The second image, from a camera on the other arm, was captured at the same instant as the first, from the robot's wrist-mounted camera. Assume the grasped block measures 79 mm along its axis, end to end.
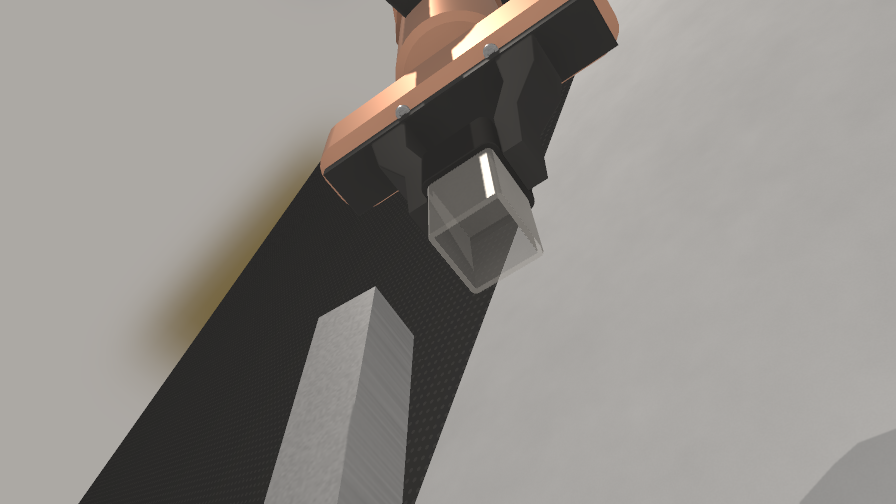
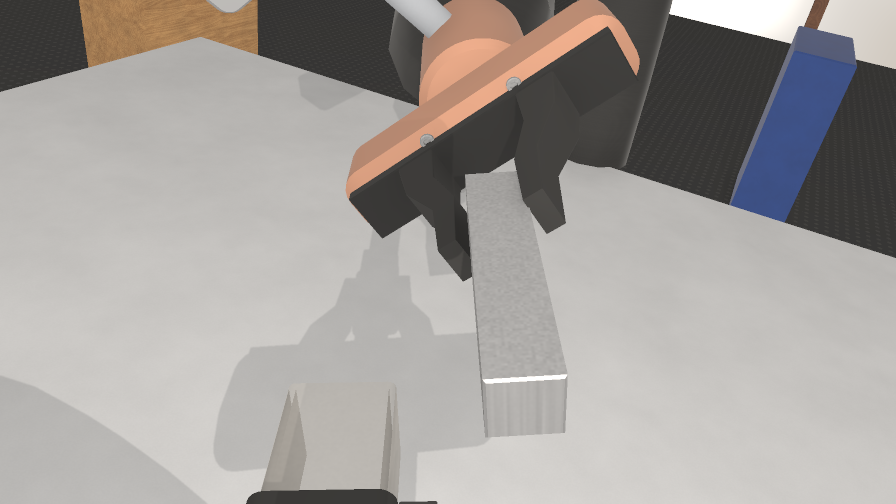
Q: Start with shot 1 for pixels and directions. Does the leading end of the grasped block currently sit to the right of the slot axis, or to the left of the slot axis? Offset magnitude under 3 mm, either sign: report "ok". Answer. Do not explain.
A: left
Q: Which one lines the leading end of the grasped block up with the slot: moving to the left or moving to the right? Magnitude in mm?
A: 26 mm right
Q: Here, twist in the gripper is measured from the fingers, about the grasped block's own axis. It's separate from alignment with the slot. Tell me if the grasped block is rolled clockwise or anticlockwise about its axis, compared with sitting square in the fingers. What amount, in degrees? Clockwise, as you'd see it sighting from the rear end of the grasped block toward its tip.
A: 30.8° anticlockwise
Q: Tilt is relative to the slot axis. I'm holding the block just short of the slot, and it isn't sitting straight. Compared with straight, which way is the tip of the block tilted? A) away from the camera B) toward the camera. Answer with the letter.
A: A
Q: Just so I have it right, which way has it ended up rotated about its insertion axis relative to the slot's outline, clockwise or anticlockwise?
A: Clockwise
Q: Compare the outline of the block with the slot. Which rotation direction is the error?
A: Clockwise
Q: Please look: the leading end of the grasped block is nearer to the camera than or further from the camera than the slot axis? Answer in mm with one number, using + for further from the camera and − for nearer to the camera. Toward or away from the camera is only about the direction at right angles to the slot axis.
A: +19
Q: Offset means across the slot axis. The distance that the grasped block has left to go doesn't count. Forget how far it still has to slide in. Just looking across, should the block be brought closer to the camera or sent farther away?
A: closer
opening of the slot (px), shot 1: [486, 245]
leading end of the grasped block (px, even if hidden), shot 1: [366, 325]
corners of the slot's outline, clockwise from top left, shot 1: [434, 237], [497, 197], [538, 252], [476, 289]
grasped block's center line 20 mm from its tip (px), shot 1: [356, 381]
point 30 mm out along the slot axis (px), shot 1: [500, 329]
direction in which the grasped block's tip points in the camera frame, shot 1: [0.00, -0.46, 0.89]
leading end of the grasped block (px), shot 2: [525, 409]
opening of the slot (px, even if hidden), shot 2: [346, 422]
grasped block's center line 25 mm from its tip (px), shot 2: [512, 321]
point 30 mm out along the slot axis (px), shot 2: [362, 322]
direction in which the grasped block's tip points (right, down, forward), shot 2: [0.02, 0.56, -0.83]
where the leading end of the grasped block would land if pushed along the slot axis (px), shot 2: [527, 419]
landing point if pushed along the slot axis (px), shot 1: [367, 318]
